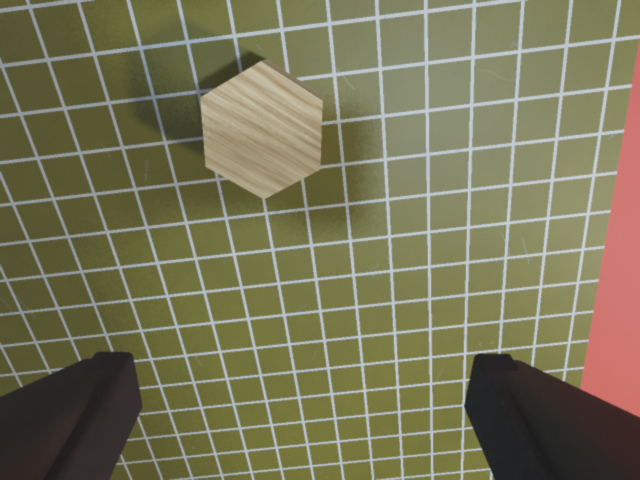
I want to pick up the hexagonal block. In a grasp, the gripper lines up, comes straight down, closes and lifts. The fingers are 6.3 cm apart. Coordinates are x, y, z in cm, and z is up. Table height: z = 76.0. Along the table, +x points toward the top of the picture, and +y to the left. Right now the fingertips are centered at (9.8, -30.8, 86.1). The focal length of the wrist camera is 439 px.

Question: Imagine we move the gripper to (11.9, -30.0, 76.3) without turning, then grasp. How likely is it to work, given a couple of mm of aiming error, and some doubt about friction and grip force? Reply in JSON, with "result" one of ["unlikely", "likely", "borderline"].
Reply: {"result": "likely"}
